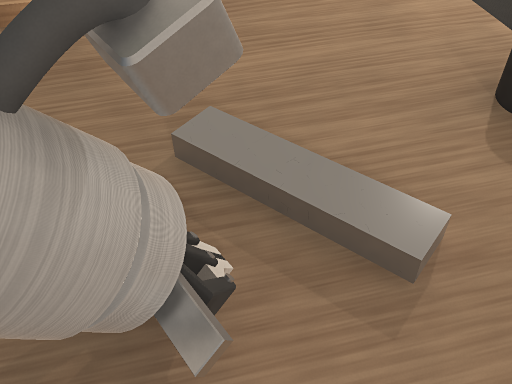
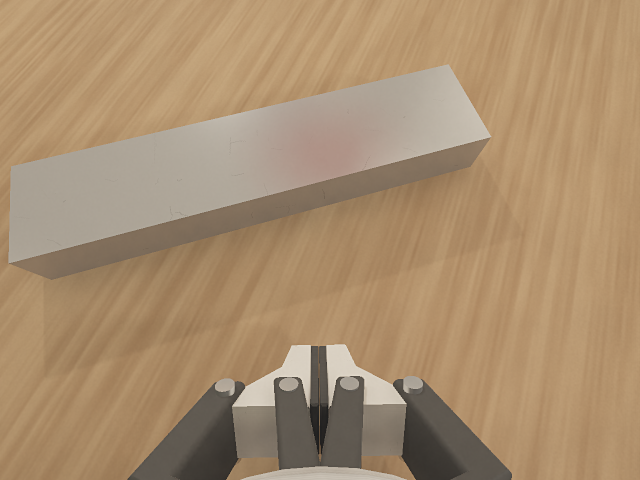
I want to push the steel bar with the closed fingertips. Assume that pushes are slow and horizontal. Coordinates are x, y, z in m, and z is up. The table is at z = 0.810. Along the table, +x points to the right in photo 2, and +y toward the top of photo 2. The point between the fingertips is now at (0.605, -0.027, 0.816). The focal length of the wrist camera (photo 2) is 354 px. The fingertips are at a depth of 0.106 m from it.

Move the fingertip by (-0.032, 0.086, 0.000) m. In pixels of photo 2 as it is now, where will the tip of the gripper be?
(238, 133)

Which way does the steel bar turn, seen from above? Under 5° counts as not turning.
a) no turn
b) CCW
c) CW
c
